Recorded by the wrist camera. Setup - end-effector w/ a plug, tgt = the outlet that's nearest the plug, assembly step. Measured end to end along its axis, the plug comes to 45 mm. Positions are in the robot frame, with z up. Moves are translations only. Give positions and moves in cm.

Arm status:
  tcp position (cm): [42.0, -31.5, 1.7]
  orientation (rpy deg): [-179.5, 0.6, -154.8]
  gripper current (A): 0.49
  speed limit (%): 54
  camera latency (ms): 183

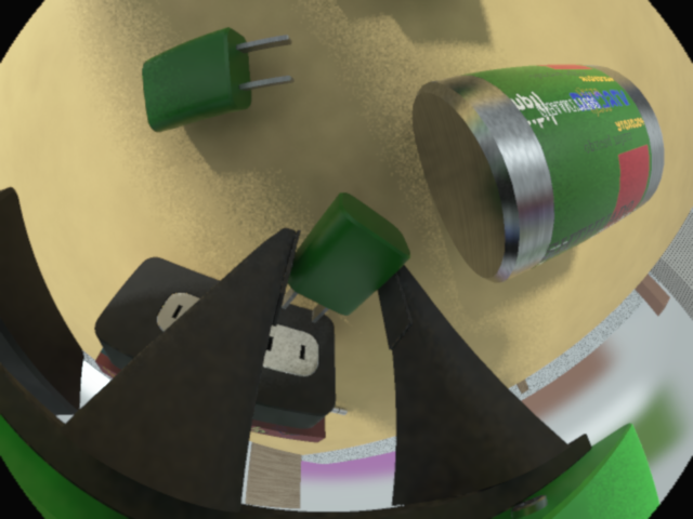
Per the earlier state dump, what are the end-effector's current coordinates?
[42.0, -31.5, 1.7]
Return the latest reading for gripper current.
0.49 A
